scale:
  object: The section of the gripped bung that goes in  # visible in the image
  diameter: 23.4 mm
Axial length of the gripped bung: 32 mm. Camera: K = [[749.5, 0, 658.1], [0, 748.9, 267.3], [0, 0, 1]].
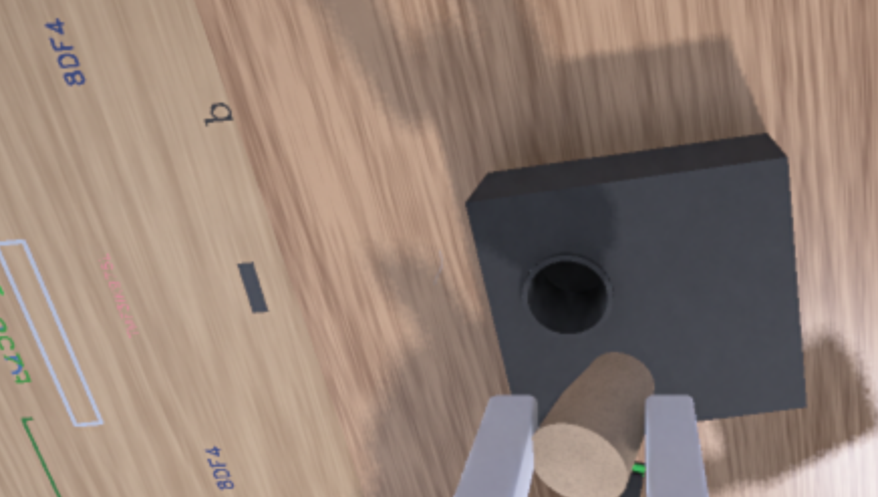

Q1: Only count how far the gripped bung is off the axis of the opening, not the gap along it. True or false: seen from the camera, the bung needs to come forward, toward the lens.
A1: True
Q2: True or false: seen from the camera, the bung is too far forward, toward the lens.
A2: False
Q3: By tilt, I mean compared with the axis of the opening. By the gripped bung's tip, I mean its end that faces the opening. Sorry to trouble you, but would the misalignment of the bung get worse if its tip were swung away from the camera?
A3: No
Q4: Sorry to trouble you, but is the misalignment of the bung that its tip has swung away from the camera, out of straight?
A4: No
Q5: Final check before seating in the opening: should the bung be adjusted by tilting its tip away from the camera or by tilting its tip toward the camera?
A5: It should be adjusted by tilting its tip 12° away from the camera.
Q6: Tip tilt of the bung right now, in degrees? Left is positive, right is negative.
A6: -17°
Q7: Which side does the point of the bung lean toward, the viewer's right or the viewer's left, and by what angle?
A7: The viewer's right, 17°
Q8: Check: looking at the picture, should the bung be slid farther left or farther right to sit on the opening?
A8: Farther left
